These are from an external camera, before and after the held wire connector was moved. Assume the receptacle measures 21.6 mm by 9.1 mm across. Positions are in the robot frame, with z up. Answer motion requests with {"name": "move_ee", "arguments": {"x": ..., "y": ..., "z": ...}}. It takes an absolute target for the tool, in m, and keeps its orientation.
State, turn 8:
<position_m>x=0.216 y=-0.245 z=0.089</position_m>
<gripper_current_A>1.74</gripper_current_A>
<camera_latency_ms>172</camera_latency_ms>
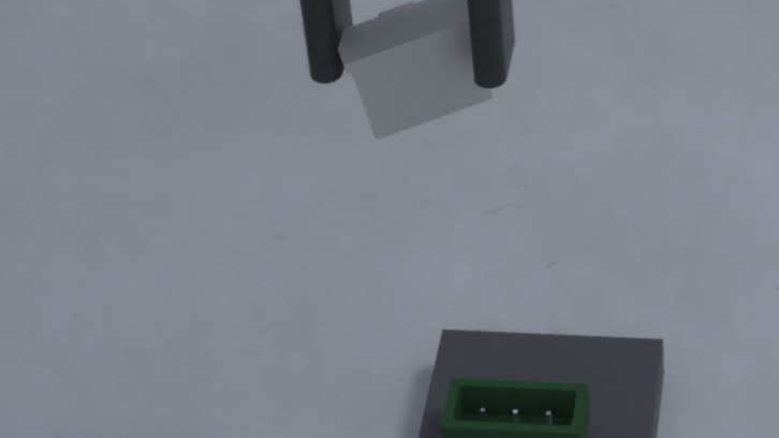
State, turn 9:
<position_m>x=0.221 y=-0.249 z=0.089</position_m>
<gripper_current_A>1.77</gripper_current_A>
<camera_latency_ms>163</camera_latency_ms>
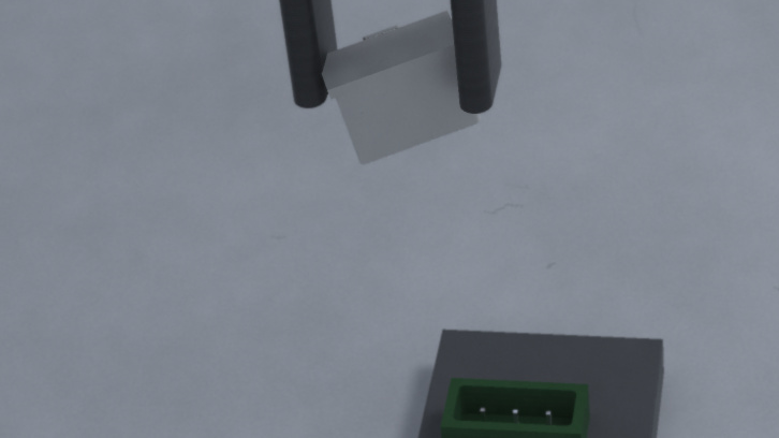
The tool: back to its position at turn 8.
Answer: {"name": "move_ee", "arguments": {"x": 0.216, "y": -0.245, "z": 0.089}}

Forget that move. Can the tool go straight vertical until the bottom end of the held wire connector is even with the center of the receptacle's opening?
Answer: {"name": "move_ee", "arguments": {"x": 0.221, "y": -0.249, "z": 0.028}}

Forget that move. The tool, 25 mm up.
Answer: {"name": "move_ee", "arguments": {"x": 0.221, "y": -0.249, "z": 0.114}}
